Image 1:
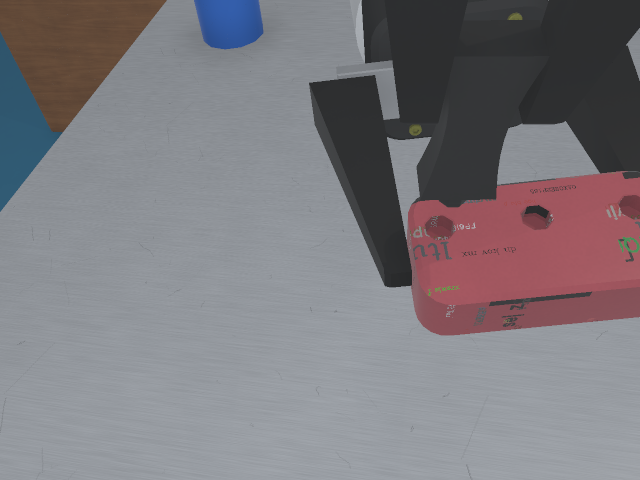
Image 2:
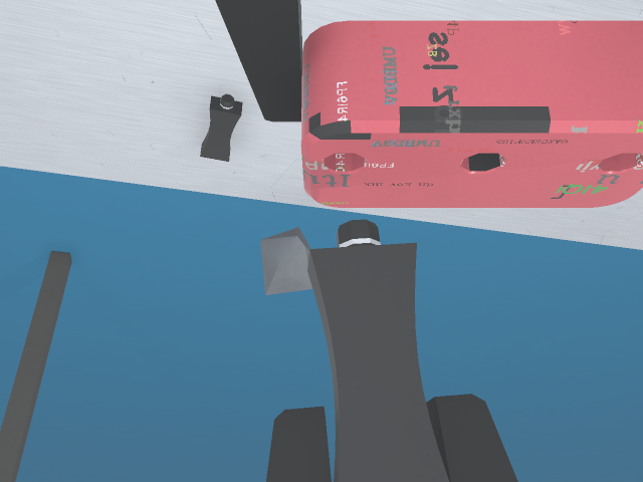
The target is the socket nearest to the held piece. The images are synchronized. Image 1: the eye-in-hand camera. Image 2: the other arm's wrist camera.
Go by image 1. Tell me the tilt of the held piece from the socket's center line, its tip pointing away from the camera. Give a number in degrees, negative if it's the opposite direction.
-4.2
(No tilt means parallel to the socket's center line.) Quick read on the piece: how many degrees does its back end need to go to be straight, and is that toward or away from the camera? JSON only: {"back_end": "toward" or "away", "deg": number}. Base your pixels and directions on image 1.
{"back_end": "toward", "deg": 4.2}
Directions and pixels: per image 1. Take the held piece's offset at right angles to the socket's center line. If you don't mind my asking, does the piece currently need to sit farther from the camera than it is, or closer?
closer
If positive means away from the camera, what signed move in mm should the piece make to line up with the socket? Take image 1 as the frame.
-1.0 mm
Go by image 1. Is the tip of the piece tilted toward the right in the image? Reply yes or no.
no
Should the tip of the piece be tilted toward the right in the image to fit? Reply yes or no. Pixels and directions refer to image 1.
yes
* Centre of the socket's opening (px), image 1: (439, 226)
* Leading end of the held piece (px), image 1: (451, 197)
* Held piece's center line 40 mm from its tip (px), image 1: (491, 57)
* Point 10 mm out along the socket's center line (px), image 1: (443, 204)
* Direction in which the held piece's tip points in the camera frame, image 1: [0.01, 0.57, 0.82]
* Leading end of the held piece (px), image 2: (356, 227)
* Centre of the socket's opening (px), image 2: (344, 163)
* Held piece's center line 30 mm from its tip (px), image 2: (380, 417)
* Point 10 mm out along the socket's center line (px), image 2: (345, 217)
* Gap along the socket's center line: 0.0119 m
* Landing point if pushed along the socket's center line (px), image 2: (355, 162)
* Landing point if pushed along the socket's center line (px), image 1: (446, 224)
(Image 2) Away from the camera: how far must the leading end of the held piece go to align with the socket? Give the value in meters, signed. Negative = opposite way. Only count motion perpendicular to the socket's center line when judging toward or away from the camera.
0.0004
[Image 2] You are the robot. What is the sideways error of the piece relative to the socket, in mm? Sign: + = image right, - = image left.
+1.8 mm
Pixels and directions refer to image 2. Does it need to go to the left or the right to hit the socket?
left
